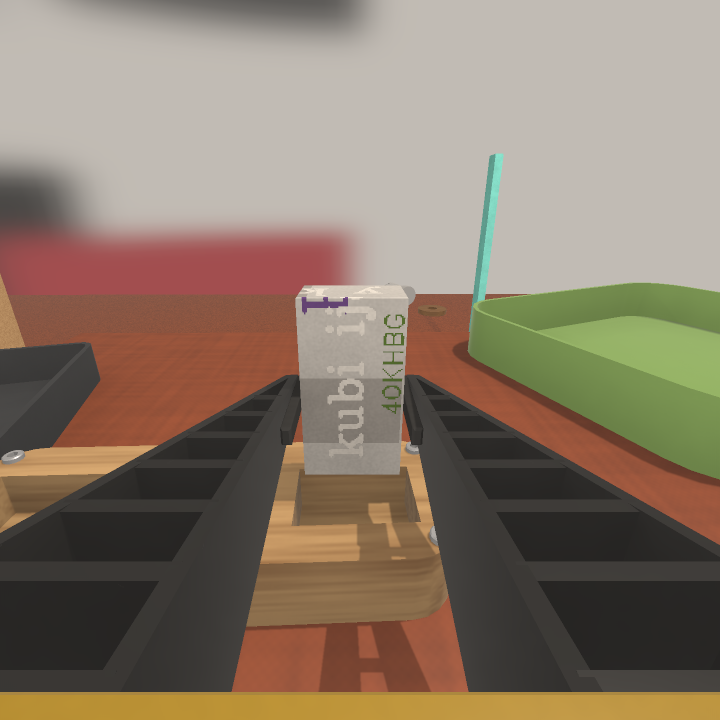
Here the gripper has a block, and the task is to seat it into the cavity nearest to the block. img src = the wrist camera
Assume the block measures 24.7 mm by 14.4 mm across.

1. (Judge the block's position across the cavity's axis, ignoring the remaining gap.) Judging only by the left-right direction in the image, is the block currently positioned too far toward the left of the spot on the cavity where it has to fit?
Yes

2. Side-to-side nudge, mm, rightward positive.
1 mm

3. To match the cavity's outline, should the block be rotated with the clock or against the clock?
against

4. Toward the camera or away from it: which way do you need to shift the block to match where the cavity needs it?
Toward
